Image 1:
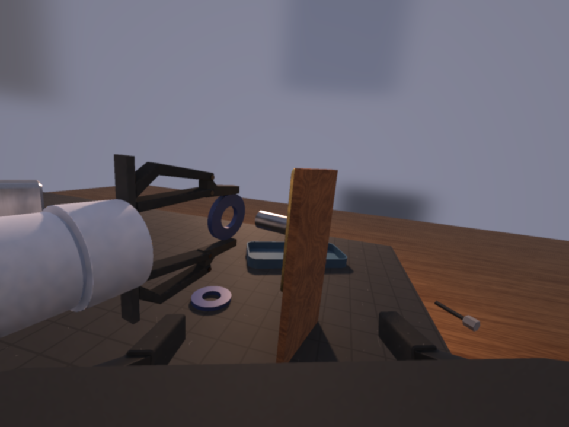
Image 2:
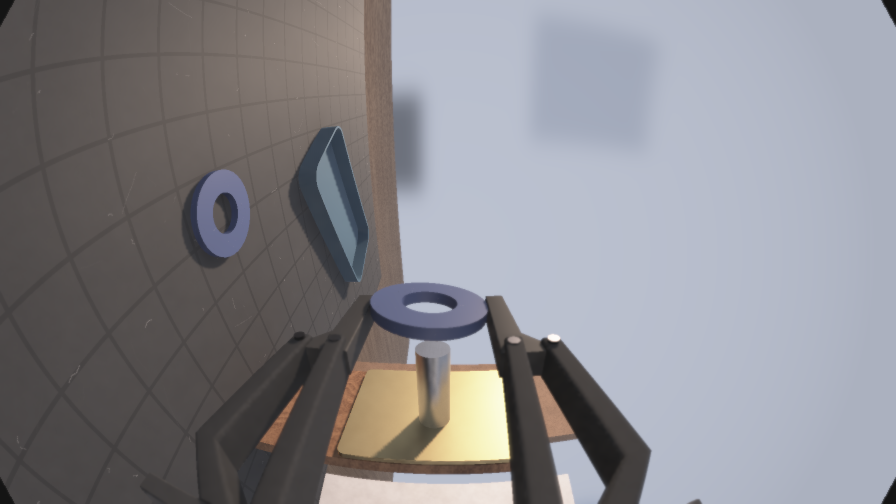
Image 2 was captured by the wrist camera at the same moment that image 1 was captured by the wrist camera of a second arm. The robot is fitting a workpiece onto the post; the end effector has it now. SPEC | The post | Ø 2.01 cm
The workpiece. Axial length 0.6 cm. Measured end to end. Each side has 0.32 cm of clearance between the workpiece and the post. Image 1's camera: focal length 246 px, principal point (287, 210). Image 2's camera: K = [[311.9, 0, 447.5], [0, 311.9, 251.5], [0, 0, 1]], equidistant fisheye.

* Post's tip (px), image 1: (260, 219)
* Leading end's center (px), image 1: (229, 217)
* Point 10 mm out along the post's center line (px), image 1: (253, 217)
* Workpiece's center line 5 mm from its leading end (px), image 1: (226, 216)
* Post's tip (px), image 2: (432, 348)
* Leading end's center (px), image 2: (428, 313)
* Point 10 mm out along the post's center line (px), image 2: (432, 333)
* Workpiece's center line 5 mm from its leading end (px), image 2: (429, 303)
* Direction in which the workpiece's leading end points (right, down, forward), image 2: [-0.08, 0.97, 0.22]
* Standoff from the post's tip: 0.0302 m
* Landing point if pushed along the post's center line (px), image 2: (430, 365)
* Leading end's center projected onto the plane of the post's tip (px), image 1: (250, 222)

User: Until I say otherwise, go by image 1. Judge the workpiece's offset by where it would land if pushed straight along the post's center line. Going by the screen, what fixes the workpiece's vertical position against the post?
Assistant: Bring it higher

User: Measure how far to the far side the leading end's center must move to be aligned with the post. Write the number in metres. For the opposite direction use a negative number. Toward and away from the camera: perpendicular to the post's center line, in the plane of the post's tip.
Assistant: 0.0165

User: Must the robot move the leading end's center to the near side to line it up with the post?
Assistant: No

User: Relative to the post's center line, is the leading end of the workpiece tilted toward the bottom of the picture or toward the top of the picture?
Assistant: Down

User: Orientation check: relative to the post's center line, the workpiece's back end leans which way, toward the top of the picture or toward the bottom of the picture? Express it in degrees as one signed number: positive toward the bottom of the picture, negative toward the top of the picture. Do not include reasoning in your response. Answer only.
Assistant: -4
